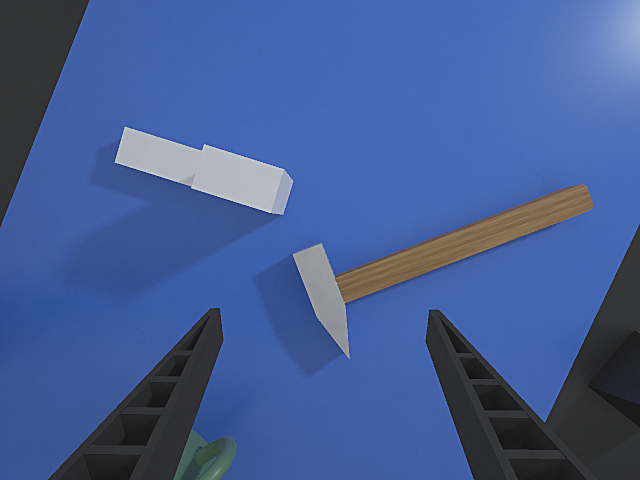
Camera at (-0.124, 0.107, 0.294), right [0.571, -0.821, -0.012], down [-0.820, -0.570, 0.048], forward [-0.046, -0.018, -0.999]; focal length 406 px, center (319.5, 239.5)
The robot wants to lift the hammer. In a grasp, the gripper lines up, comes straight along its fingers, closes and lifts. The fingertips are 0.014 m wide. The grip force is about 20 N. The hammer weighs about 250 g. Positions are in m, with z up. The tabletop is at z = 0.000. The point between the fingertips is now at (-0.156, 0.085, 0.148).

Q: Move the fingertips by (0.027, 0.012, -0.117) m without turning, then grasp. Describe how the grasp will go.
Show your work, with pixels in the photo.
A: Open fingertips: (275, 233) and (390, 234)
Their height above the table: 0.030 m
Way in: clear.
Between the pads: nothing. They close 0.021 m to the side of it.
Answer: The fingers miss it, and close on air.

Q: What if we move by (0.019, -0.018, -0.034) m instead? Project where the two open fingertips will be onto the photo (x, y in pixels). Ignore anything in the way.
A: (297, 293) and (465, 294)

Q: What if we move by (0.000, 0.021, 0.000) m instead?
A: (175, 292) and (381, 293)

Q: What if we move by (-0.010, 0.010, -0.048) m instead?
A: (217, 305) and (372, 306)

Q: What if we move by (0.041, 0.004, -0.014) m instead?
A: (279, 225) and (469, 226)

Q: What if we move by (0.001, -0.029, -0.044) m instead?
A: (296, 333) and (454, 334)

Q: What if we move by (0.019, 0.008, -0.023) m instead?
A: (244, 262) and (423, 263)

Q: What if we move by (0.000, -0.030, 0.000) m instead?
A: (288, 369) and (493, 371)

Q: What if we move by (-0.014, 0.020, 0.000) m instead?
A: (155, 324) and (360, 326)
